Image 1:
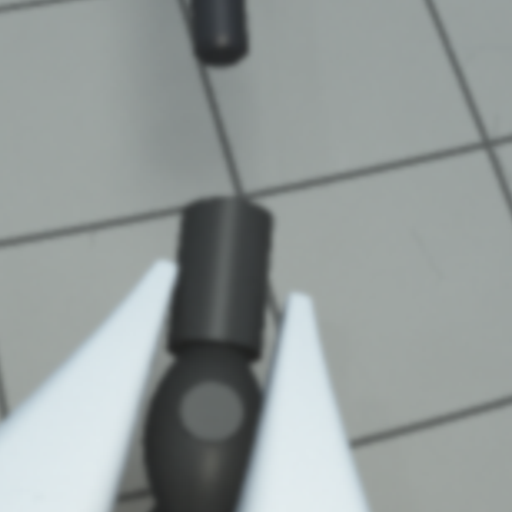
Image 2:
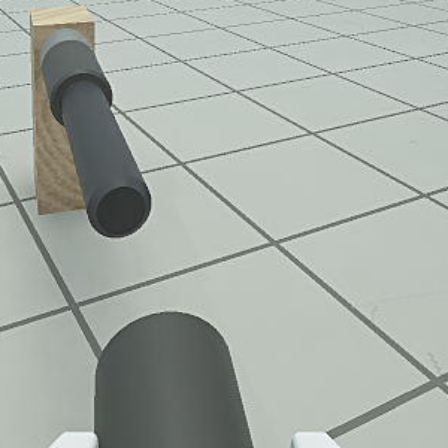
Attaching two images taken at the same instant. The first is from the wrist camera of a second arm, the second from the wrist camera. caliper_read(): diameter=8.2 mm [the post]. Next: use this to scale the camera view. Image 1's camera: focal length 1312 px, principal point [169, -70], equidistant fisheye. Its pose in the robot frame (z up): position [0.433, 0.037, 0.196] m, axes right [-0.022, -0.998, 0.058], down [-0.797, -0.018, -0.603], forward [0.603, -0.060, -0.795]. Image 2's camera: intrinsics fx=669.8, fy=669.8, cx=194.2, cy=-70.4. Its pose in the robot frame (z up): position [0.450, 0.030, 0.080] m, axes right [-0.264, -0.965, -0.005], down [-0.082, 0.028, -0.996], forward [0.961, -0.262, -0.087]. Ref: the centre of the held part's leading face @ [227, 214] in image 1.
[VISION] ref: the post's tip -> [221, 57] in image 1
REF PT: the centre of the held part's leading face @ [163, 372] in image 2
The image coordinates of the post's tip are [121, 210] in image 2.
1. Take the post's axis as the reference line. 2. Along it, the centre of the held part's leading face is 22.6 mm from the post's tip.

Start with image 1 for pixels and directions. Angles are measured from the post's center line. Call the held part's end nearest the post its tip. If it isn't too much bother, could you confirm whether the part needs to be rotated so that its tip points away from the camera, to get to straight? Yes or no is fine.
Yes

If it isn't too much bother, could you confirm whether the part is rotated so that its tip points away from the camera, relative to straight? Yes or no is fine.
No

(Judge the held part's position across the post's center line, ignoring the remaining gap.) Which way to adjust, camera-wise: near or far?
Near.

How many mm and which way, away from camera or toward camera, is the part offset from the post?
4.2 mm away from the camera.

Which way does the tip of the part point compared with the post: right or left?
Right

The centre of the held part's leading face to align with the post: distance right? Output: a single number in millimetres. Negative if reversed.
0.6
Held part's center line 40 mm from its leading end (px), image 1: [198, 503]
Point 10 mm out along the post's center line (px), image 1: [225, 118]
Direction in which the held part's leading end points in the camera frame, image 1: [0.11, -0.82, 0.57]
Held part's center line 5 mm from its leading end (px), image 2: [169, 417]
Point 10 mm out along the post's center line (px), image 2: [137, 254]
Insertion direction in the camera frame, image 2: [-0.28, -0.08, 0.96]
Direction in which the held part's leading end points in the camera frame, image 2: [-0.14, -0.13, 0.98]
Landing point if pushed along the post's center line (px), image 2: [121, 243]
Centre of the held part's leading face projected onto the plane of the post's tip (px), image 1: [218, 72]
